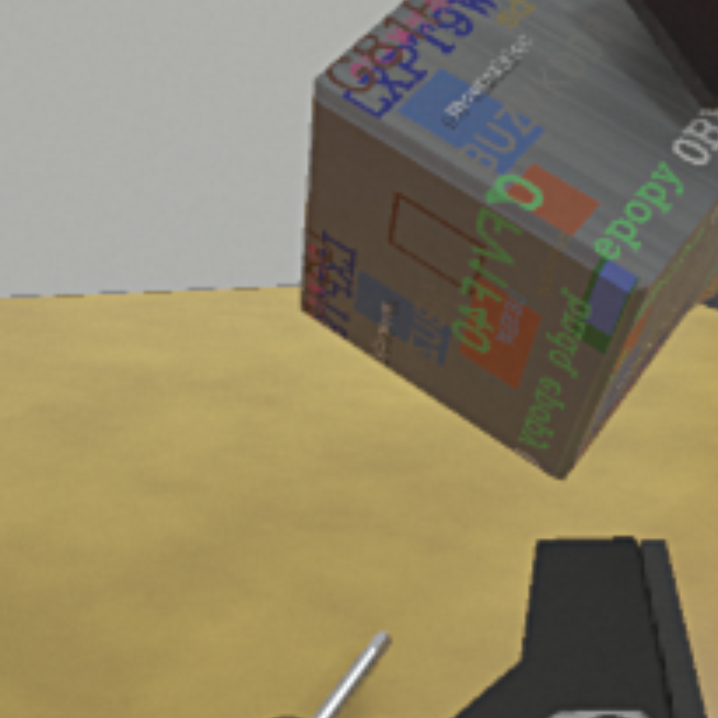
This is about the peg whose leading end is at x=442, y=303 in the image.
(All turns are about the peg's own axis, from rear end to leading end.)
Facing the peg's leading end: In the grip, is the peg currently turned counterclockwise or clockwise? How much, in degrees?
15 degrees counterclockwise

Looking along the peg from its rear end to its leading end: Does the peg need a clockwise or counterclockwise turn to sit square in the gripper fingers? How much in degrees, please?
15 degrees counterclockwise

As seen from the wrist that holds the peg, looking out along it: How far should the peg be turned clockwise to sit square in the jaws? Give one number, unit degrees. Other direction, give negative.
-15
